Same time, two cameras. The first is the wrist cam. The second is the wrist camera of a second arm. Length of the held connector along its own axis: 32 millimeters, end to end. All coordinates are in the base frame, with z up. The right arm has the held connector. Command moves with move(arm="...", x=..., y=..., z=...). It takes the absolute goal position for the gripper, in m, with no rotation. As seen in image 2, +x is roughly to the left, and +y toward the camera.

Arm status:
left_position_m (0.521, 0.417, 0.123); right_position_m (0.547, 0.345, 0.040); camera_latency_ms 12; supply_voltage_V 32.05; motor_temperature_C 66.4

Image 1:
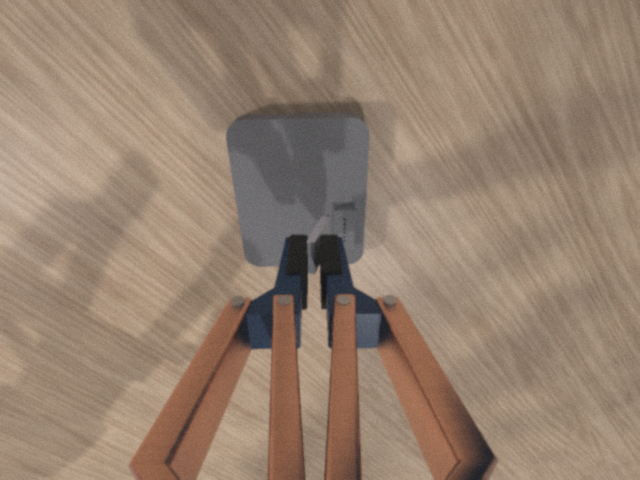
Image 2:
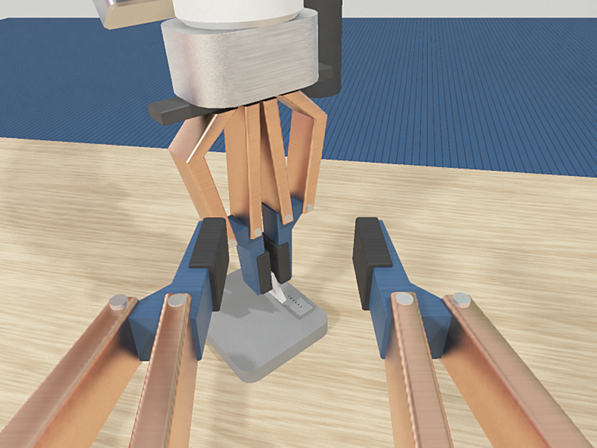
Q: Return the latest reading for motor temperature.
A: 66.4 C

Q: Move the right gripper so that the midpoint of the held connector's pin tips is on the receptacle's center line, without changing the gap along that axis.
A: move(arm="right", x=0.538, y=0.342, z=0.040)

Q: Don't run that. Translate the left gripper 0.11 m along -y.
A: move(arm="left", x=0.521, y=0.307, z=0.123)
